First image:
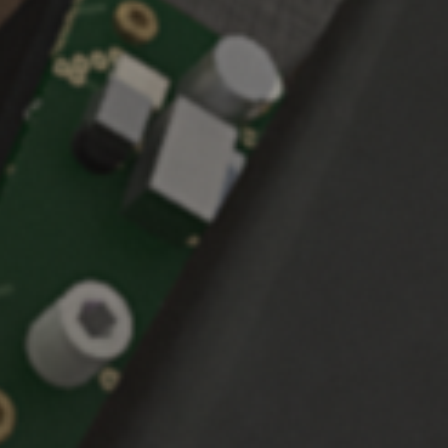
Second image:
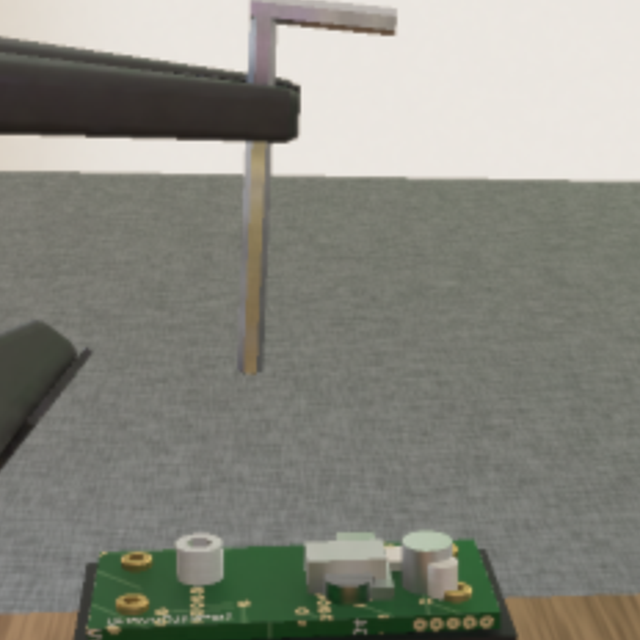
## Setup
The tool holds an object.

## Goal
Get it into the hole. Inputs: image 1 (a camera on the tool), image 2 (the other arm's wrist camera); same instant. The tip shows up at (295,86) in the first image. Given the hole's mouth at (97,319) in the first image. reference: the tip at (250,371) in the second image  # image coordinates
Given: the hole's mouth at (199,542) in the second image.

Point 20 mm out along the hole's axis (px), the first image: (241,193)
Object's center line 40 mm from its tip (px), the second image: (261,62)
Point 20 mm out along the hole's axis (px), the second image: (192,406)
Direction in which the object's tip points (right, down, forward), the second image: [-0.11, 0.92, 0.38]
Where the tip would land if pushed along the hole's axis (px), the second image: (255,540)
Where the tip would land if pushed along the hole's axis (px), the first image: (120,242)
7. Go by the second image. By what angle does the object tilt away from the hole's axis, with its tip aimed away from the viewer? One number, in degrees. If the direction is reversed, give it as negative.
-1
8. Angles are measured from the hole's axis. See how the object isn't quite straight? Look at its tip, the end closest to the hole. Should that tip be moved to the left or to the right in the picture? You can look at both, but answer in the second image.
Right
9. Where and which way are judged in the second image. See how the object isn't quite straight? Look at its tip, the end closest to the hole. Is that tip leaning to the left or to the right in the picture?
Left
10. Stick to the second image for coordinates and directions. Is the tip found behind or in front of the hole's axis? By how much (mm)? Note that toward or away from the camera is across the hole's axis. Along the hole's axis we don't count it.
Behind, 0.1 mm
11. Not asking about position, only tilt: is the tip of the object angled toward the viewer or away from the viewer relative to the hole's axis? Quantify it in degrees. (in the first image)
Unclear from this view: probably between 22 degrees toward and 6 degrees away. I'd look again from closer, or from another side.
